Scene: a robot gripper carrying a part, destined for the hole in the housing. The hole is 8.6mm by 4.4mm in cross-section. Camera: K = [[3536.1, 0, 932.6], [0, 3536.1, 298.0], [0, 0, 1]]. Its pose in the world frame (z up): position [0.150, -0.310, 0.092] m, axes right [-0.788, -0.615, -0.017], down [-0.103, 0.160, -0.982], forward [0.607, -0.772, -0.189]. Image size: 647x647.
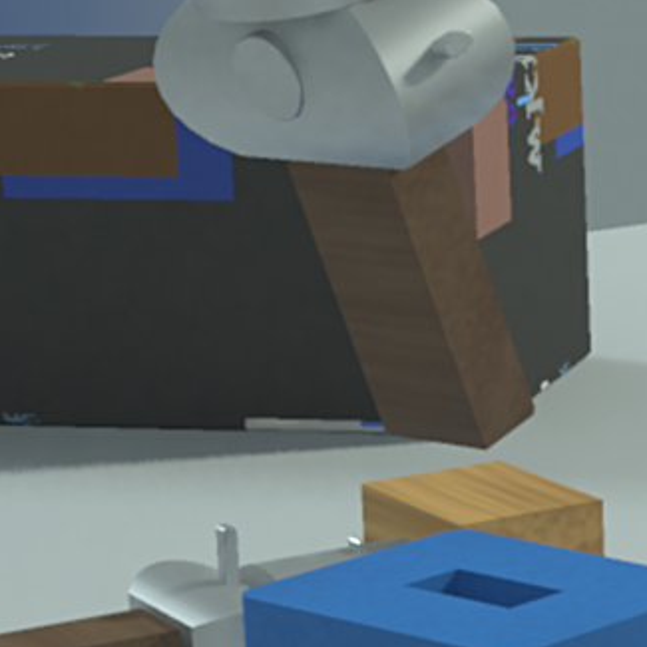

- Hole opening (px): (483, 588)
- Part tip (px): (461, 425)
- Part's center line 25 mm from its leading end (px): (317, 22)
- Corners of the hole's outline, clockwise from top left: (402, 585), (458, 568), (564, 591), (509, 608)
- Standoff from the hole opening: 10 mm
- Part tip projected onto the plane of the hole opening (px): (469, 593)
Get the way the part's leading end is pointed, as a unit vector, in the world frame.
[-0.04, -0.34, -0.94]
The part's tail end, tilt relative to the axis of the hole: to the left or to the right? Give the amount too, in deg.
Left, 15°
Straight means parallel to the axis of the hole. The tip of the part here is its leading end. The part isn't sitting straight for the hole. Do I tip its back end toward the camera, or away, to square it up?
Away
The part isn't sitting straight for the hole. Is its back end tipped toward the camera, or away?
Toward
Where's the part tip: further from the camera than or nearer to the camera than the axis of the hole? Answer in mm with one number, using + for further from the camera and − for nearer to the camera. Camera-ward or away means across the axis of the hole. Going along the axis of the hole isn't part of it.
-1
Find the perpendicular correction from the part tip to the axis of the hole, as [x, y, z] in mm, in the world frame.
[0.2, -1.3, 0.0]
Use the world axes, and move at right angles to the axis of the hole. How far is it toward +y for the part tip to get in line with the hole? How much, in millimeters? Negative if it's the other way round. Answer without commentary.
-1
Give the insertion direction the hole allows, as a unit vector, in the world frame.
[0.00, 0.00, -1.00]
